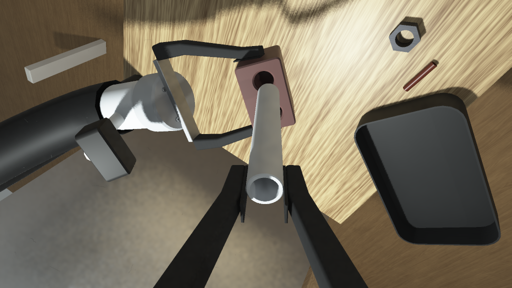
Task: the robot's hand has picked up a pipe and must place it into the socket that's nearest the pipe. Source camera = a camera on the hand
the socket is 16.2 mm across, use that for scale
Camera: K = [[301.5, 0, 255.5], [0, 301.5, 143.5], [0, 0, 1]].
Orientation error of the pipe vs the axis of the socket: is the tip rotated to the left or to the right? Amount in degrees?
0.6° left

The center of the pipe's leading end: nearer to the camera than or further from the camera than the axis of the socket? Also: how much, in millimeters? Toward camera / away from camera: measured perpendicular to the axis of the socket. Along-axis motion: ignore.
0.2 mm further

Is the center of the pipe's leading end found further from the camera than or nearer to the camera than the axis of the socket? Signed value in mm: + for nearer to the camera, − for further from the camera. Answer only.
-0.2

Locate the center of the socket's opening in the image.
(263, 81)

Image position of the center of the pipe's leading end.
(268, 93)

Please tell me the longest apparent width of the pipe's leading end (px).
22

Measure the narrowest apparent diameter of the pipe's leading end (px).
20

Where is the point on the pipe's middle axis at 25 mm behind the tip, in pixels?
(267, 107)

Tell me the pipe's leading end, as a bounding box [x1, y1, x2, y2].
[257, 83, 279, 103]

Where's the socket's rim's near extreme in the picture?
(264, 71)

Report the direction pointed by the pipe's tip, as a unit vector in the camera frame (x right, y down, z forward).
[0.05, -0.49, 0.87]

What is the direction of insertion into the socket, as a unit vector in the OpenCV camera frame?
[0.06, -0.50, 0.87]

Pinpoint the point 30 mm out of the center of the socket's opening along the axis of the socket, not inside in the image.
(262, 94)

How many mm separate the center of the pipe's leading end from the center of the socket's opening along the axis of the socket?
Can't tell exactly from this far: roughly 15 to 41 mm. A closer look would help.

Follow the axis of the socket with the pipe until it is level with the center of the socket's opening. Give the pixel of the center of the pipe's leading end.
(269, 82)
